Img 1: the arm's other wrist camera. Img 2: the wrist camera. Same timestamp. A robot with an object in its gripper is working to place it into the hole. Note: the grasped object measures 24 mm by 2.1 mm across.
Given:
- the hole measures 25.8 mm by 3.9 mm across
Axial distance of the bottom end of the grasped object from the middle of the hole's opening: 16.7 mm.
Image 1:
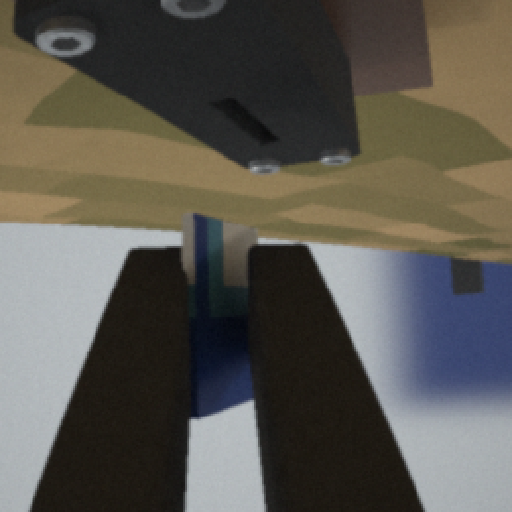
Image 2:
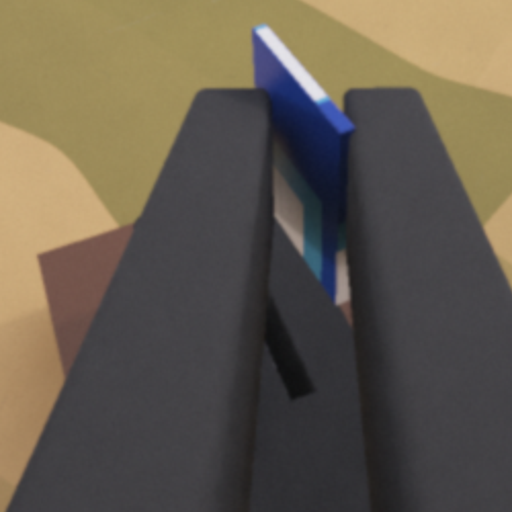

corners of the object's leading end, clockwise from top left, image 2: (259, 194), (271, 189), (349, 300), (336, 306)
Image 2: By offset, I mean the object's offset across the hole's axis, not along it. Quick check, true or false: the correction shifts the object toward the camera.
True
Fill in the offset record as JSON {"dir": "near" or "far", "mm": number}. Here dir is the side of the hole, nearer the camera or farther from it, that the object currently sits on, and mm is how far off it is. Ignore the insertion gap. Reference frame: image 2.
{"dir": "far", "mm": 1.7}
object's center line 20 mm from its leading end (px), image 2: (300, 143)
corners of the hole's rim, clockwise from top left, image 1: (209, 103), (232, 98), (280, 141), (261, 144)
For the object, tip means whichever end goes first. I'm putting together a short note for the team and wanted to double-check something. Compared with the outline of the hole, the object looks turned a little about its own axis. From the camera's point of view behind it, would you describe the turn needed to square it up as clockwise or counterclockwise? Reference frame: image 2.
Clockwise
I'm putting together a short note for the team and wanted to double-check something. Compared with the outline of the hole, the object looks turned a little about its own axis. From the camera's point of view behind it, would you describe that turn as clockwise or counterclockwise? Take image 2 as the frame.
Counterclockwise
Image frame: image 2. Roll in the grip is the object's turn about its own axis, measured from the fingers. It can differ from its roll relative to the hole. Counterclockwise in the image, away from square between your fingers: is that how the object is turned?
Yes
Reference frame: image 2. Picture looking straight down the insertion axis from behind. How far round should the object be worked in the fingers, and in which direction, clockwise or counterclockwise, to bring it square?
28° clockwise
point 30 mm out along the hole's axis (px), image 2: (257, 193)
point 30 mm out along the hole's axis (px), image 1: (261, 296)
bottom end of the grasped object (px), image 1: (223, 221)
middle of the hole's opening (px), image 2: (271, 326)
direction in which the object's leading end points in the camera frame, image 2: [0.01, 0.81, 0.59]
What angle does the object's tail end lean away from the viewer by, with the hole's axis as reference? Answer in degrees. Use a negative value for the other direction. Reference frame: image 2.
+1
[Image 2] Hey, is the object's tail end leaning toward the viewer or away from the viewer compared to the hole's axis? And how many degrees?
away, 1 degree
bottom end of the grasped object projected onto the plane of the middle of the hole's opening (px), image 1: (217, 130)
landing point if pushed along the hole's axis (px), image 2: (306, 313)
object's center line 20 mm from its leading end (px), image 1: (226, 338)
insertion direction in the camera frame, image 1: [-0.06, -1.00, 0.01]
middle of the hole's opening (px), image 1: (249, 124)
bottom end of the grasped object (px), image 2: (301, 244)
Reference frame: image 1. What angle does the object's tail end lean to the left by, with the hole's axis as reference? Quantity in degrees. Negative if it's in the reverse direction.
+2
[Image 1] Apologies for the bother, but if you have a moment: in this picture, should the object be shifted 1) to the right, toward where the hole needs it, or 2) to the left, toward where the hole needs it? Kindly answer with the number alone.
1
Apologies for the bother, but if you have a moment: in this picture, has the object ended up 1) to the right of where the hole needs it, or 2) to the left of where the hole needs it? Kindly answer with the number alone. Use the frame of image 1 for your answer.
2
